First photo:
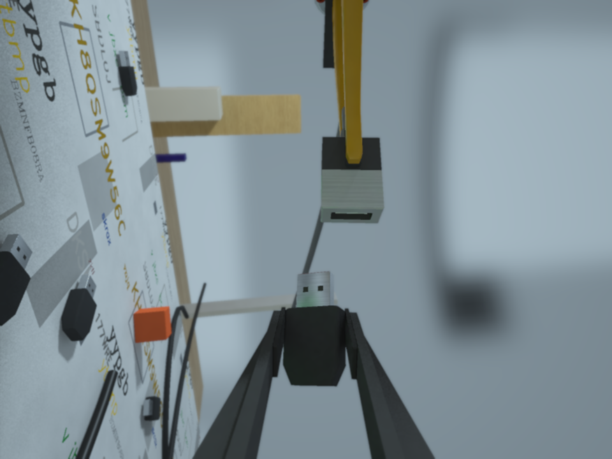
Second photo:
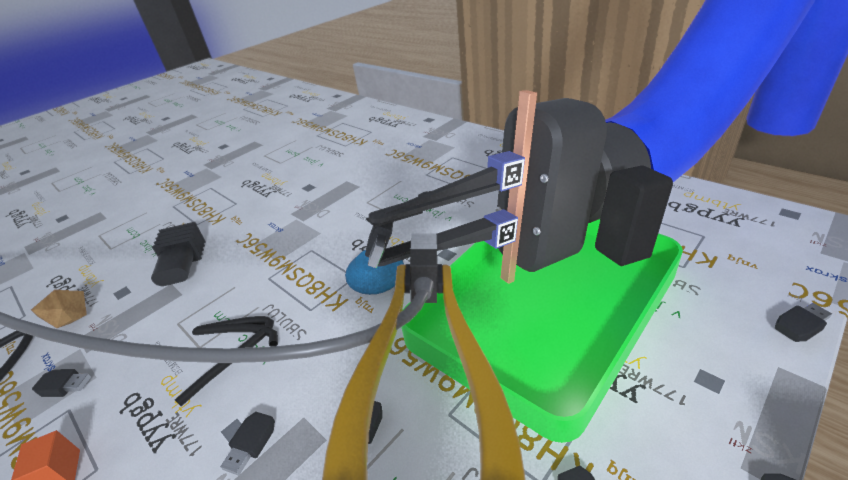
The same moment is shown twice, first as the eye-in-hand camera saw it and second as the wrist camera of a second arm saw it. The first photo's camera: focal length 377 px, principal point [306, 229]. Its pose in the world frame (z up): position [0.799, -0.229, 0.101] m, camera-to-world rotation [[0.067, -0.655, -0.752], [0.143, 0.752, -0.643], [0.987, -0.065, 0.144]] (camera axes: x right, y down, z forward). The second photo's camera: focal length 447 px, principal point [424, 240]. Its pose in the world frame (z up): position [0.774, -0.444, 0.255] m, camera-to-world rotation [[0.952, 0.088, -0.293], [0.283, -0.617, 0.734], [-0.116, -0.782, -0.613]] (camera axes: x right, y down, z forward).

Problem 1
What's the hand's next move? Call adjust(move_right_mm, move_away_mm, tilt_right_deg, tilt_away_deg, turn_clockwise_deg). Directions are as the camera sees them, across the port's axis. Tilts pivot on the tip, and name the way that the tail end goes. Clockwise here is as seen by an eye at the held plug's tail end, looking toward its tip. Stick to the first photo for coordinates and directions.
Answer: adjust(11.5, -22.0, 0, 0, 21)

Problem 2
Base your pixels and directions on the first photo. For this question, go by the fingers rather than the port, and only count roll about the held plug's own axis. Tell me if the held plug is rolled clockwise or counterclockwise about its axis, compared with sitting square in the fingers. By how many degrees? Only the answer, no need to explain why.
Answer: counterclockwise, 21°
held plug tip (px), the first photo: [315, 274]
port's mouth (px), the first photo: [351, 216]
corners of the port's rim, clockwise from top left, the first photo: [331, 212], [372, 213], [370, 219], [330, 219]
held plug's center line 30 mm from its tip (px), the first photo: [314, 366]
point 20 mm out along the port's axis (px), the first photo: [352, 280]
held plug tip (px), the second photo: [375, 257]
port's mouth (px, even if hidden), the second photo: [423, 251]
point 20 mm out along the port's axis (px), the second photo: [423, 229]
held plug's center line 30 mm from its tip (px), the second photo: [381, 227]
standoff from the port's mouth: 12 mm
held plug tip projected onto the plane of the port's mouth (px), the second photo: [373, 270]
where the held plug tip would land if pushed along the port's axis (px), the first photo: [316, 243]

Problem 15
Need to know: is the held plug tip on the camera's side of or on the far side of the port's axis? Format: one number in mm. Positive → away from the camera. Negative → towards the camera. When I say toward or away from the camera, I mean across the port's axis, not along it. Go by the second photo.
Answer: 13

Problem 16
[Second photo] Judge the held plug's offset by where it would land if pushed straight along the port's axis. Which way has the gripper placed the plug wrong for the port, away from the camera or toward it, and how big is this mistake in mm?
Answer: Away from the camera, 13 mm.
